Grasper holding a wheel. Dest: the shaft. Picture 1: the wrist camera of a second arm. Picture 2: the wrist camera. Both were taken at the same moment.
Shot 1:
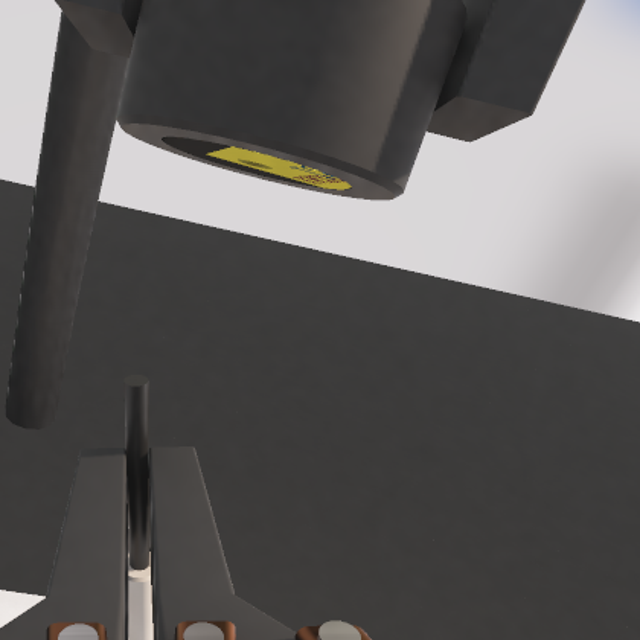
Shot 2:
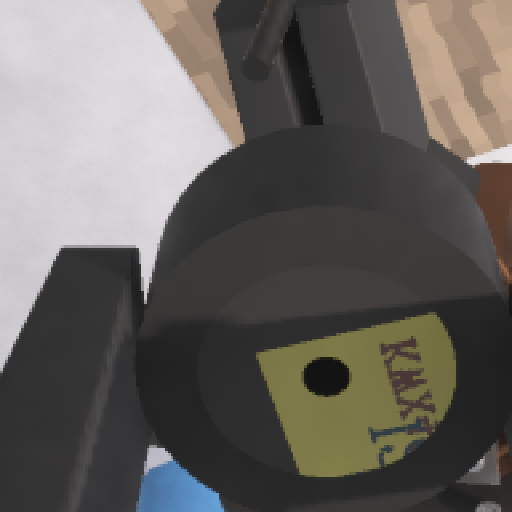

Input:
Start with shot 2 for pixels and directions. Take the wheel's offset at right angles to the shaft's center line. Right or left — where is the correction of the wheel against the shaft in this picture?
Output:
Left
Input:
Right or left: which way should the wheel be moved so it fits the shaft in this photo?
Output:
left
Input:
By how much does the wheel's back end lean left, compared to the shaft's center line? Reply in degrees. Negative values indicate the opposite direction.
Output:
-6.7
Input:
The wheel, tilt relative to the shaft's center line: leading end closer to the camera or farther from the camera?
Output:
Farther
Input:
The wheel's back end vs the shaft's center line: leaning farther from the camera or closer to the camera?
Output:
Closer
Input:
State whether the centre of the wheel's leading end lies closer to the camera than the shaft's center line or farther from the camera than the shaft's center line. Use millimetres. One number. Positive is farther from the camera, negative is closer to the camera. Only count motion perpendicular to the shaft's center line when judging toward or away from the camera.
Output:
-4
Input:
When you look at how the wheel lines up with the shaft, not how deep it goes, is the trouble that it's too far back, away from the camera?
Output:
No
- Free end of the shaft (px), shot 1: [136, 380]
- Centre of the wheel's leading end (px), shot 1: [255, 164]
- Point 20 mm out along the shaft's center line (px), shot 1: [133, 261]
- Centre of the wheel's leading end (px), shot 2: [325, 276]
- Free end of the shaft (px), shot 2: [255, 69]
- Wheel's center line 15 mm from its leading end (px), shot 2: [326, 352]
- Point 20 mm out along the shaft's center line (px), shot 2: [215, 170]
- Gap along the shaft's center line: 34 mm
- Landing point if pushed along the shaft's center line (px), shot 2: [378, 87]
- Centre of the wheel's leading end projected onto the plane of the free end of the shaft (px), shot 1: [237, 390]
